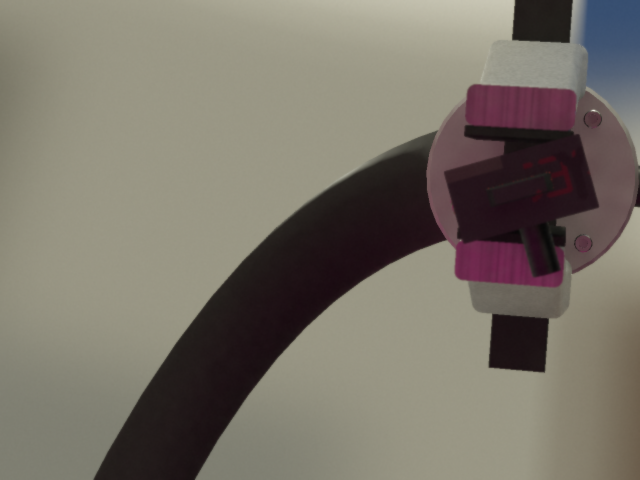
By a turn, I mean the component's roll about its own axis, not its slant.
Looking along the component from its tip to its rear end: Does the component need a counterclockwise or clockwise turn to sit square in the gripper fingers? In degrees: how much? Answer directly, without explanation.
clockwise, 19.3°
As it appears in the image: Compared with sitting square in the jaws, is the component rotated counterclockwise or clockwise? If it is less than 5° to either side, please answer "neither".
counterclockwise
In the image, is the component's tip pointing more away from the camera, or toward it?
toward
